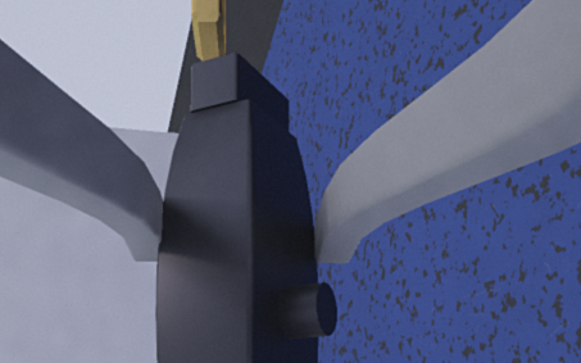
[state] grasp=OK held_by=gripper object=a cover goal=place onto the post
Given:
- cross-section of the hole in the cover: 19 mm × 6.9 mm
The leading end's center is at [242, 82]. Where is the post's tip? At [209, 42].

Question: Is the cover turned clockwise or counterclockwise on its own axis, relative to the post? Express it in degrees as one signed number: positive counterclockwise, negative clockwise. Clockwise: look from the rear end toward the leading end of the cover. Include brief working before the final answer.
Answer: Across its leading end, its midline runs from [220, 88] to [265, 76]
Matched to the post, that would run from [216, 82] to [268, 82]
So it's rolled about 28° counterclockwise
Answer: 28
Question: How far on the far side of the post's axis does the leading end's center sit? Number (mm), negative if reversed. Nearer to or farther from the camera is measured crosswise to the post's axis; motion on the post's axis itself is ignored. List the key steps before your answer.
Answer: Leading end at [242, 82], post at [209, 42]
Gap along the axis ≈ 7.4 mm
Pushed straight on, it lands at [242, 47]
Its miss has a component of 4.6 px farther from the camera
Scale that way ≈ 2.48 px/mm
Offset = 4.6 / 2.48 = 1.9 mm
Answer: 1.9
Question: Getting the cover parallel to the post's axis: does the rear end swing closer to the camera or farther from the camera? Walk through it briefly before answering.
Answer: If it were straight, the cover would be seen about 65° from end-on
It's seen about 63° from end-on
Its rear end leans 65 - 63 = 2° closer to the camera, so its leading end points farther from the camera
Answer: farther
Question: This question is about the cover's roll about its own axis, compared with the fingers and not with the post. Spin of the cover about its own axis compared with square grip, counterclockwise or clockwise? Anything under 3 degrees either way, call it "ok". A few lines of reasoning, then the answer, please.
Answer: Across its leading end, its midline runs from [220, 88] to [265, 76]
Square in the fingers, that would run from [216, 82] to [268, 83]
So it's rolled about 29° counterclockwise
Answer: counterclockwise
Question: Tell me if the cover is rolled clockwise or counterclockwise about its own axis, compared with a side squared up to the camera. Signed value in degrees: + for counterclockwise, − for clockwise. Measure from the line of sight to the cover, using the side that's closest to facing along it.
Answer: 29
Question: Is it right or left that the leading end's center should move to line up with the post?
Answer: left
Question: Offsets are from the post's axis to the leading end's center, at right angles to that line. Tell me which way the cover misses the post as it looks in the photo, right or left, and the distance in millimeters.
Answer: Right, 6.7 millimeters
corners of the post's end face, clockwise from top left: [197, 21], [216, 21], [220, 61], [202, 61]
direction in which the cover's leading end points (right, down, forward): [0.00, -0.99, 0.15]
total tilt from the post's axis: 2 degrees
